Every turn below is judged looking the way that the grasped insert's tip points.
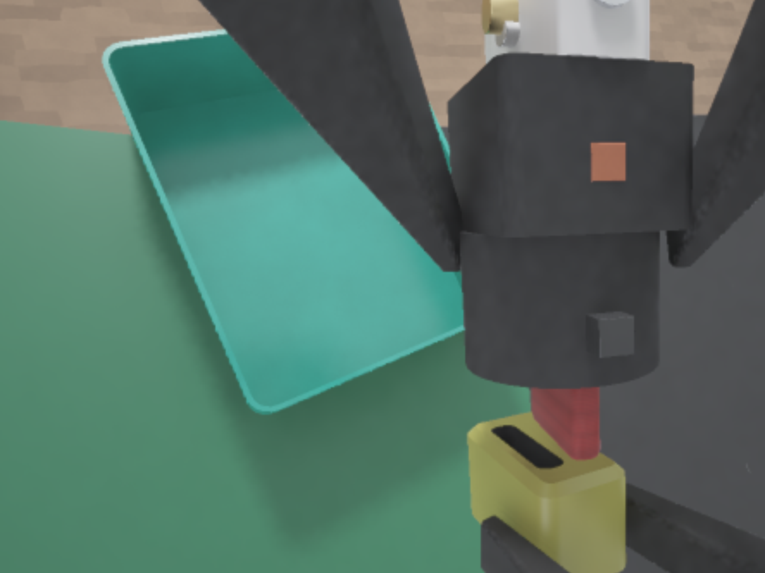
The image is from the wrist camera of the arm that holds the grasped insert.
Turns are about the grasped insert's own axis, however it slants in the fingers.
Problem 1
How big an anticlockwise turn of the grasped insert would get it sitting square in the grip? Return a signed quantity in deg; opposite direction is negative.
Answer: -19.5
